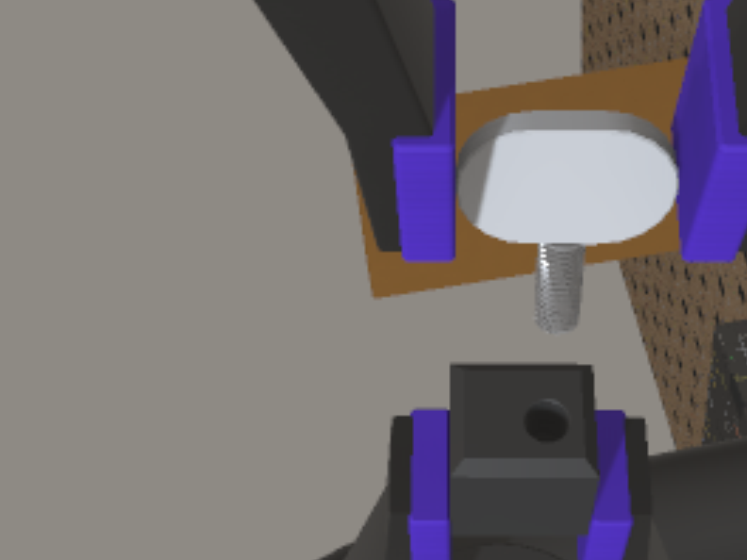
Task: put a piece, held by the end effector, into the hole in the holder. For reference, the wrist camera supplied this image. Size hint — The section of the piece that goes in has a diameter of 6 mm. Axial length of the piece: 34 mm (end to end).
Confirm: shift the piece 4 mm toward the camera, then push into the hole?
No. Swing the piece's back end 13° toward the camera, pivoting on its tip. Then make that move, and push it straight in.
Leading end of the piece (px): [556, 318]
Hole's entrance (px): [547, 420]
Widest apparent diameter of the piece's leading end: 44 px
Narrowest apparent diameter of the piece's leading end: 33 px
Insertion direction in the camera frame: [0.02, 0.55, 0.83]
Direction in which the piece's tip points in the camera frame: [0.02, 0.73, 0.69]
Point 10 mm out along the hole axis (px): [550, 389]
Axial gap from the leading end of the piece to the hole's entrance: 22 mm
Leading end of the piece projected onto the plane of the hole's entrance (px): [547, 394]
